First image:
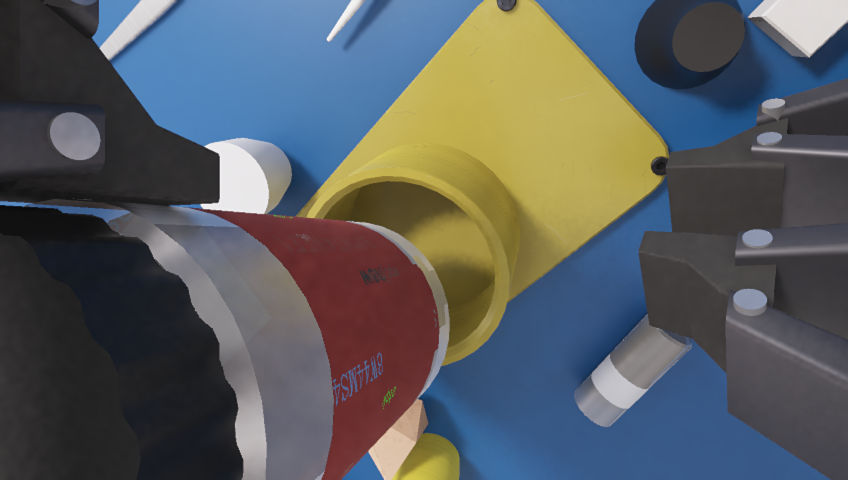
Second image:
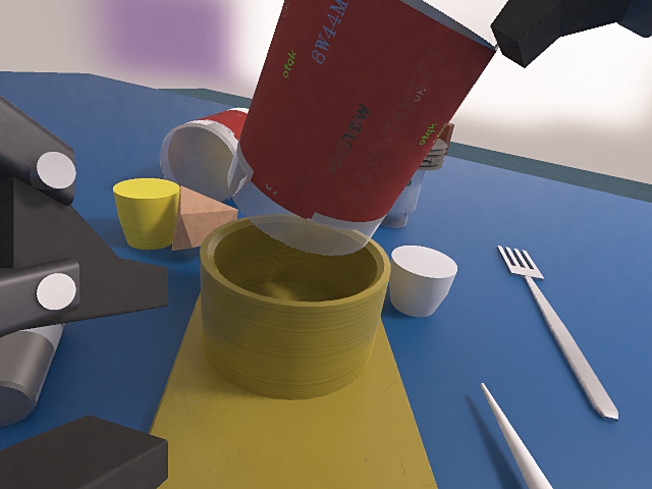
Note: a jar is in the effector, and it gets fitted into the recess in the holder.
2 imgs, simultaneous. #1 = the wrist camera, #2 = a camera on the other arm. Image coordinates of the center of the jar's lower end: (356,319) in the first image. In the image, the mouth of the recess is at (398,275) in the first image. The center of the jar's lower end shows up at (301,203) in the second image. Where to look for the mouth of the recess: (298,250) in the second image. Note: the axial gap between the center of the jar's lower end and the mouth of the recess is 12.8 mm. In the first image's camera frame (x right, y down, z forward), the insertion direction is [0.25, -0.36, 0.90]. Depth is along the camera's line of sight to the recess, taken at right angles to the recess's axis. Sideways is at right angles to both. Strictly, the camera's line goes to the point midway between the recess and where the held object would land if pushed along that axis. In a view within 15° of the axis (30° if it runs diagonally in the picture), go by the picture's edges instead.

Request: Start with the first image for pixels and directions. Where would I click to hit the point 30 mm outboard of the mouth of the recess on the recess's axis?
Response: (361,329)
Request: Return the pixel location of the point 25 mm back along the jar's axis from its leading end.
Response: (313,335)
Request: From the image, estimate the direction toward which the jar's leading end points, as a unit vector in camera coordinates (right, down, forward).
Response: [0.28, 0.00, 0.96]
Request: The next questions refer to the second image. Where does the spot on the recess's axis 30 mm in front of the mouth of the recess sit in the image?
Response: (307,166)
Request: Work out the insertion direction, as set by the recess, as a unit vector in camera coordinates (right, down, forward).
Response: [-0.13, 0.89, 0.44]
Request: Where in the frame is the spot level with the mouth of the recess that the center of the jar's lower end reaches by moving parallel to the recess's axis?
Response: (298,235)
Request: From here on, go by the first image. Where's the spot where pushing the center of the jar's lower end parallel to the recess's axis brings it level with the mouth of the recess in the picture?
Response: (372,298)
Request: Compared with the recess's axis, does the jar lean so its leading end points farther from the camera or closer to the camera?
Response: Farther
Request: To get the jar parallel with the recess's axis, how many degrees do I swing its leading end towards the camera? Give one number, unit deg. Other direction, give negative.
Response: 17
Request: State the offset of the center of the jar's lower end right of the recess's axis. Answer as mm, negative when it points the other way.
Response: -2.5
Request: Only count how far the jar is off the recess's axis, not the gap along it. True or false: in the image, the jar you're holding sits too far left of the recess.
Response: True
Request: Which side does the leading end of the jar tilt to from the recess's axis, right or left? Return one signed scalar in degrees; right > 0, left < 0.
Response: 13
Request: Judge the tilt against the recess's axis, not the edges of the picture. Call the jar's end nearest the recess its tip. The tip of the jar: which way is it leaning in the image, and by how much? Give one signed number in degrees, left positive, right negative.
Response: -13°
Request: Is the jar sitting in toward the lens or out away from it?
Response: out
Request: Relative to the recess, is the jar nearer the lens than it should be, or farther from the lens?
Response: Farther
